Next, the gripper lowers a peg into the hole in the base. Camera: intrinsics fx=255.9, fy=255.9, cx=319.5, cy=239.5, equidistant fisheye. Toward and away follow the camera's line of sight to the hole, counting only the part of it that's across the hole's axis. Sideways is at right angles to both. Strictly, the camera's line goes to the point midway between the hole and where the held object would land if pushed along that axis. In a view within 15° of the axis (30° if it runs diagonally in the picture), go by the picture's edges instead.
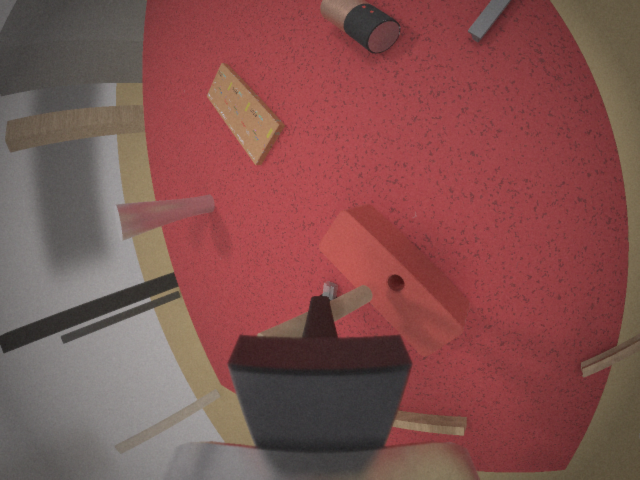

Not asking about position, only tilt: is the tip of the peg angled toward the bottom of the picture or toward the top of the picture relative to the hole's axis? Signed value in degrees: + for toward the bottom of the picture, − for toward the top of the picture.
9
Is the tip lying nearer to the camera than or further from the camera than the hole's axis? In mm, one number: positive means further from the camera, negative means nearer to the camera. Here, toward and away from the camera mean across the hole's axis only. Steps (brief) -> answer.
Tip at (366, 293), hole at (395, 283)
Gap along the axis ≈ 21.1 mm
Pushed straight in, it lands at (380, 280)
Its miss has a component of 8.9 px further from the camera
Scale that way ≈ 1.26 px/mm
Offset = 8.9 / 1.26 = 7.1 mm
Answer: 7.1
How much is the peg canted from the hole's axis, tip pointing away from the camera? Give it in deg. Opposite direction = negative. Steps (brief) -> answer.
Tip at (366, 293)
50 mm back along its center line: (303, 325)
If it were straight, that would be at (316, 334)
The difference has a component of 6.1 px further from the camera
At about 1.26 px/mm, that's 6.1 / 1.26 = 4.8 mm
Its back end leans asin(4.8 / 50) = 6° that way, so its tip points nearer to the camera
Answer: -6
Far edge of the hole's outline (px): (389, 289)
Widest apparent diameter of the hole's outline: 18 px
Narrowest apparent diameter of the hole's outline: 16 px
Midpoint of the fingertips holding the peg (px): (319, 314)
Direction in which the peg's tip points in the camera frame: [0.73, -0.19, 0.65]
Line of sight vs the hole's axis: 31°
